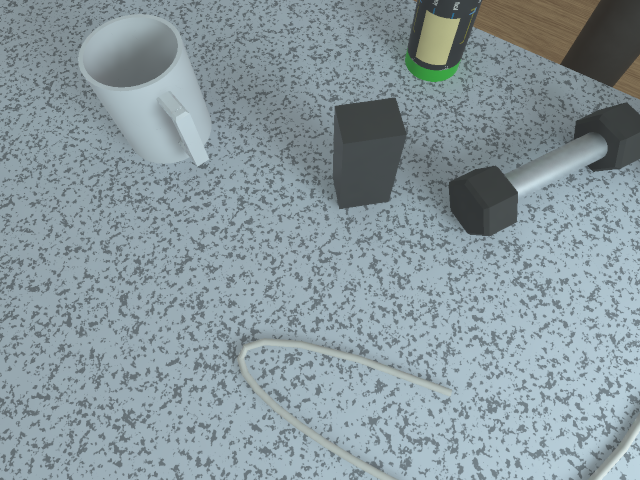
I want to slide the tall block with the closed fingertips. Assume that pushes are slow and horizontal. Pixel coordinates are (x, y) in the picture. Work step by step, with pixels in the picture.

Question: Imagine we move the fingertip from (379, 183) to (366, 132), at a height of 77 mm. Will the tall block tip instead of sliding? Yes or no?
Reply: Center of mass: (364, 158)
The push is 77 mm up, and the edge of the base is 16 mm past the center of mass.
Tipping takes table friction over about 0.2, and most tables have more.
Answer: Yes
